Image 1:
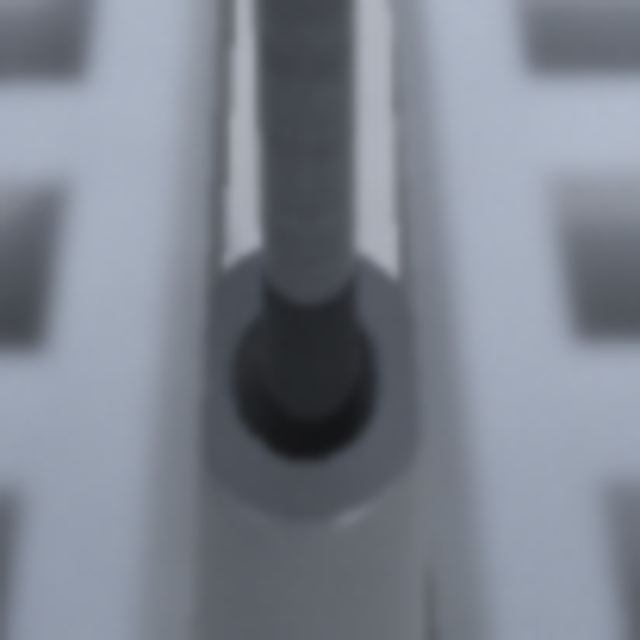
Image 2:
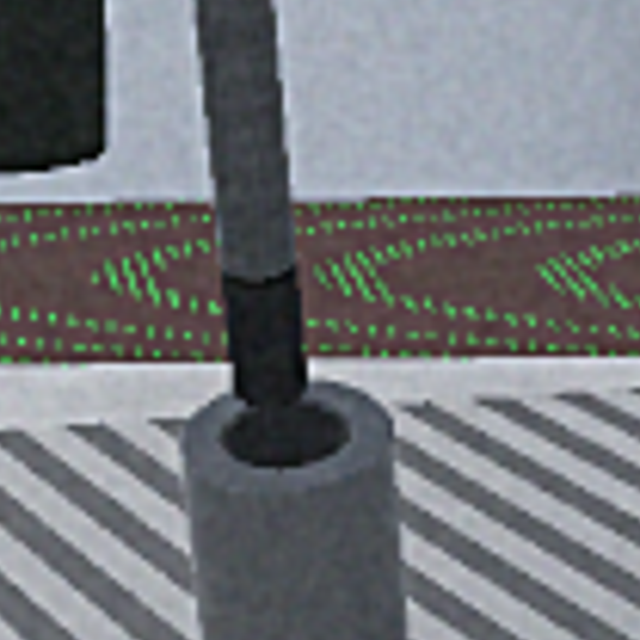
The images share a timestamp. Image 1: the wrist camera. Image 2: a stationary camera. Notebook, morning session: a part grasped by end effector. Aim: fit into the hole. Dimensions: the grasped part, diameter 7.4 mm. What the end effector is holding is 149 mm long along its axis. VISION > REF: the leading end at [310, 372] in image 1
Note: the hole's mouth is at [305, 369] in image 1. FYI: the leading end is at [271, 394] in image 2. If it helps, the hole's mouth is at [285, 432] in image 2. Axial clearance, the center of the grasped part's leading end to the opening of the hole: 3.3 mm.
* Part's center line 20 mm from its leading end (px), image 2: [253, 211]
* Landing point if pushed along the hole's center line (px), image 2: [273, 424]
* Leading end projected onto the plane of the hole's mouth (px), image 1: [310, 398]
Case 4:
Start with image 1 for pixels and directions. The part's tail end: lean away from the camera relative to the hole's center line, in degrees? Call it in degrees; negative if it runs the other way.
0
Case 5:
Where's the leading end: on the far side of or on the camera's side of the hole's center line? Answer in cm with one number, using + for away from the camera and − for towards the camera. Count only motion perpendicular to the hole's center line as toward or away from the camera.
-0.20
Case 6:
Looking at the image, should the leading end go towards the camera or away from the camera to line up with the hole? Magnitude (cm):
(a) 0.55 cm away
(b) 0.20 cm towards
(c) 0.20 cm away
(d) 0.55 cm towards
c
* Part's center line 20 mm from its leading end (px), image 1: [308, 206]
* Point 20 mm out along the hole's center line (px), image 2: [268, 250]
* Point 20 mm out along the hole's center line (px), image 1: [302, 209]
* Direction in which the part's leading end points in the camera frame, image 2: [0.07, 0.75, 0.66]
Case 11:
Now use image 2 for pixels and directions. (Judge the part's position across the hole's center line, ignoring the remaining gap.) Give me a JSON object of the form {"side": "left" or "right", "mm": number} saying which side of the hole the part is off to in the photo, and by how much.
{"side": "left", "mm": 1.1}
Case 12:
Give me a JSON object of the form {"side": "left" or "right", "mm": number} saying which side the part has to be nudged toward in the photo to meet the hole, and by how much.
{"side": "right", "mm": 1.1}
